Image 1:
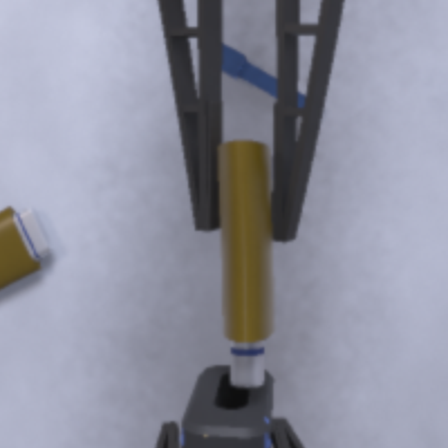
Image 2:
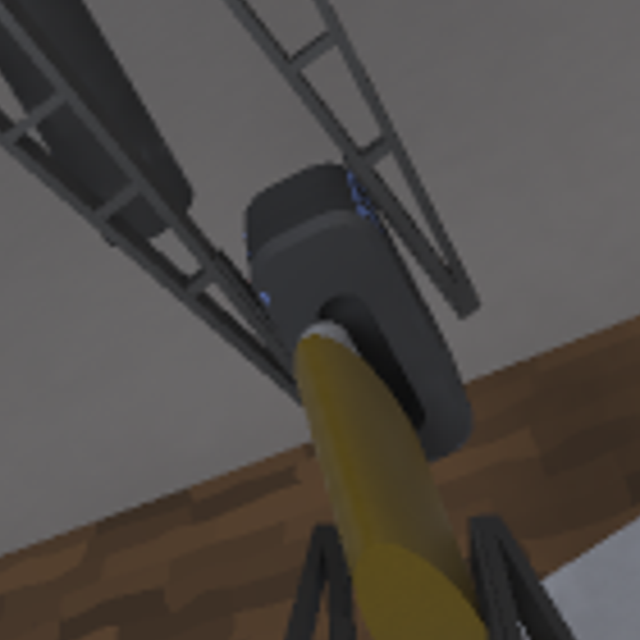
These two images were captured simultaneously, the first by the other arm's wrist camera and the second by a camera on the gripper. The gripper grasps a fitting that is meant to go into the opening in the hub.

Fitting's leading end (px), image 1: [248, 374]
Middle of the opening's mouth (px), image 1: [233, 389]
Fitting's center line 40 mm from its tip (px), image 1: [245, 166]
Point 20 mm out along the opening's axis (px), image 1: [236, 290]
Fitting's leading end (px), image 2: [351, 388]
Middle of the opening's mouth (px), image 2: [372, 369]
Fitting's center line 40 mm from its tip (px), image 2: [428, 621]
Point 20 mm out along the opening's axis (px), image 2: [395, 460]
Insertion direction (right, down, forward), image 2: [-0.02, -0.50, 0.87]
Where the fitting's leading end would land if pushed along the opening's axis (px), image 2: [347, 373]
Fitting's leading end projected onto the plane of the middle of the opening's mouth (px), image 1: [248, 392]
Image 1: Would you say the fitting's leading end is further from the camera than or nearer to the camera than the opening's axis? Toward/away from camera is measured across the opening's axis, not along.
Nearer
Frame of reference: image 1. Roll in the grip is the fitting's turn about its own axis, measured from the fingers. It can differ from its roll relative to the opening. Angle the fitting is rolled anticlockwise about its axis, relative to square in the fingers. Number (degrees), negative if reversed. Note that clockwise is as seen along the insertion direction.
25
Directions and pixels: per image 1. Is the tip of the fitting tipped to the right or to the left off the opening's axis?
Right
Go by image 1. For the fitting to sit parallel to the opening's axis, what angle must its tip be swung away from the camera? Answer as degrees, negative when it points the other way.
6
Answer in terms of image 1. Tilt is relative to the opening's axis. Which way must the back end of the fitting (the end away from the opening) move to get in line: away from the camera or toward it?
Toward it
